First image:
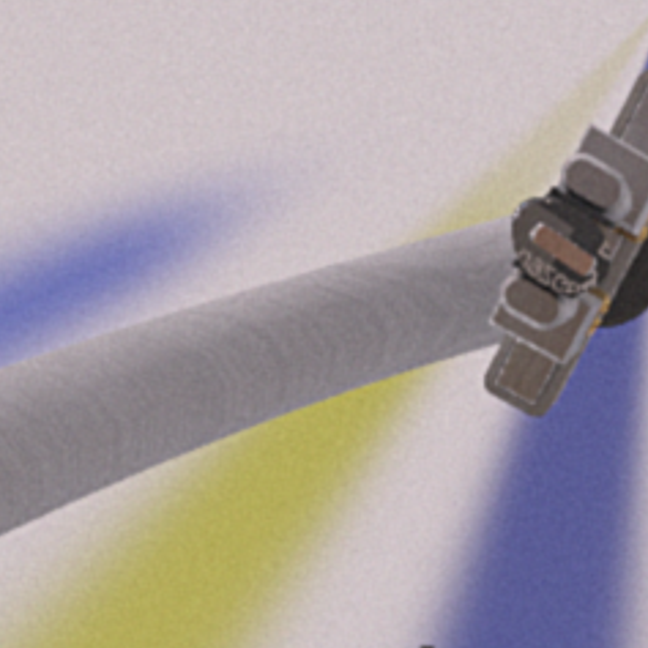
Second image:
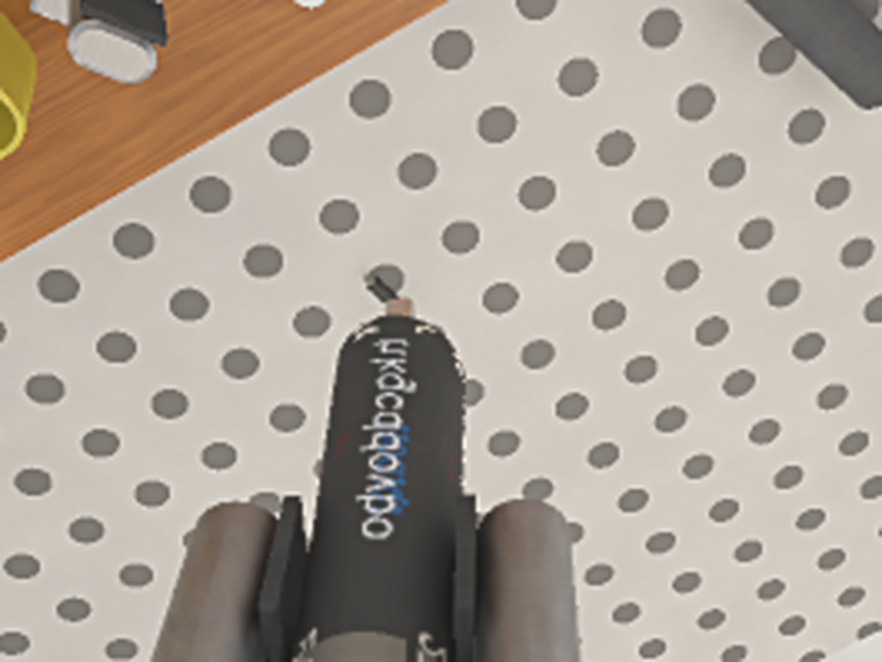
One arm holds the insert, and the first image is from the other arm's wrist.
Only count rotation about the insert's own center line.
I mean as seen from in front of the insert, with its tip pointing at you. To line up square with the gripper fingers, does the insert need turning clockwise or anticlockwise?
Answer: anticlockwise
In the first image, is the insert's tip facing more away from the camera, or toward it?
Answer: toward
